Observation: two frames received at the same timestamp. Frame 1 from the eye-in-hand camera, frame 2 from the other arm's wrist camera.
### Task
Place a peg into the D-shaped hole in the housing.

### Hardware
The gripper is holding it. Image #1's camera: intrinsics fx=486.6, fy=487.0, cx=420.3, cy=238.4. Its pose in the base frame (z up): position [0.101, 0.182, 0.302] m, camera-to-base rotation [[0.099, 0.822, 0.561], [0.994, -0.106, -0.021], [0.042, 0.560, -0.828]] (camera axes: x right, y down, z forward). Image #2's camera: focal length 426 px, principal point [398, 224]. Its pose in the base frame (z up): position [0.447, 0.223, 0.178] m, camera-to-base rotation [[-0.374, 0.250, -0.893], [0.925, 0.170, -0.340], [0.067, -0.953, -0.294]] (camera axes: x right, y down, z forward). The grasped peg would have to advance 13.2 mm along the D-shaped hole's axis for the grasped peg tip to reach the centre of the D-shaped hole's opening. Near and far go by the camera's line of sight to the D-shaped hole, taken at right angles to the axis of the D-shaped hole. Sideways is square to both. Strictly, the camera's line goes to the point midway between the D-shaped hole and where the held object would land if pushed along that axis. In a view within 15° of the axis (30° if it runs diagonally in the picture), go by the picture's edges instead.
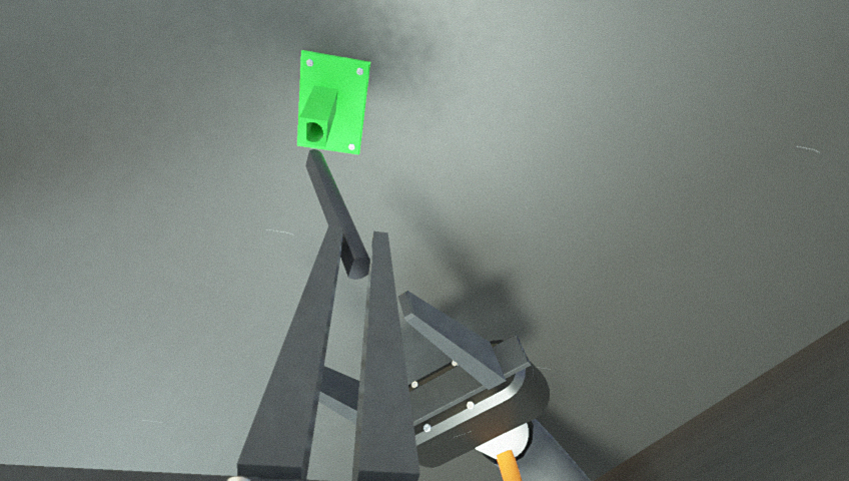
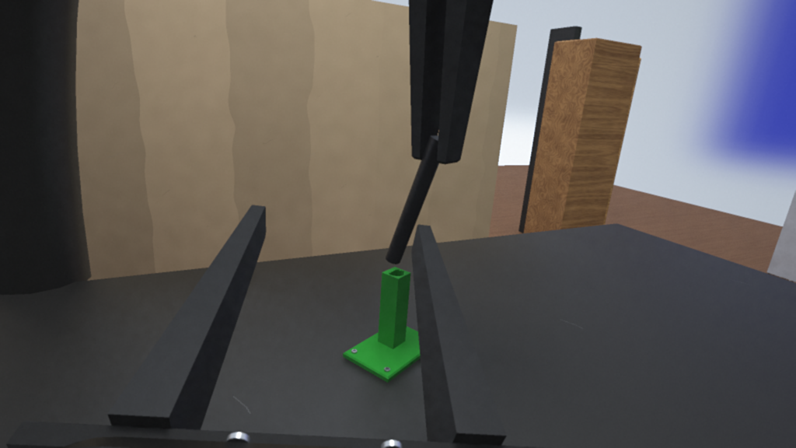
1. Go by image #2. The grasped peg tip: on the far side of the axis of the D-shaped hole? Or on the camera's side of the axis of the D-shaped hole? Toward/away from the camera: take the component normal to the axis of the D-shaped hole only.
camera's side
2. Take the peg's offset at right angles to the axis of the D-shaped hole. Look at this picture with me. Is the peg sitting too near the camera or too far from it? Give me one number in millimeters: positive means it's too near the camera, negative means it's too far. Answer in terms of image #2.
+8.4 mm
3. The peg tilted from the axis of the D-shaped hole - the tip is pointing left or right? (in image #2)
left
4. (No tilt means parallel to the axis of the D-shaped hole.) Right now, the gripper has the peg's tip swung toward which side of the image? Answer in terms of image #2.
Left
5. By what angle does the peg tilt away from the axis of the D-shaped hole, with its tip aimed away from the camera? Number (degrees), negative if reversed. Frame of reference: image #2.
13
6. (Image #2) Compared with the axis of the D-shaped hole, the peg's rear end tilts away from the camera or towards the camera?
towards
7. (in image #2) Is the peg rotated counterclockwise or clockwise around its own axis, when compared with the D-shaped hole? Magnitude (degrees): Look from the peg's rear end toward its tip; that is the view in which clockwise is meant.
10 degrees clockwise
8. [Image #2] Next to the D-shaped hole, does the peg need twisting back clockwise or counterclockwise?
counterclockwise
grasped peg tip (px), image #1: [313, 159]
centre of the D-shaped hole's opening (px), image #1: [312, 132]
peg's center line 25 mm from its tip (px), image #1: [323, 184]
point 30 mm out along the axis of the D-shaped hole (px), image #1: [303, 156]
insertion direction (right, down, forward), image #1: [-0.04, -0.56, 0.83]
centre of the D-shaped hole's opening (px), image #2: [396, 272]
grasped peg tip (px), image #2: [392, 259]
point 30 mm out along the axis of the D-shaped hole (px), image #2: [399, 231]
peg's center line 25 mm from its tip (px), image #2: [404, 228]
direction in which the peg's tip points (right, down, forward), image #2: [-0.30, 0.82, 0.49]
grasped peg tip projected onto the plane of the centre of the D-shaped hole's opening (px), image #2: [391, 277]
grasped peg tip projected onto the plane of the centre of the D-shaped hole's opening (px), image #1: [316, 148]
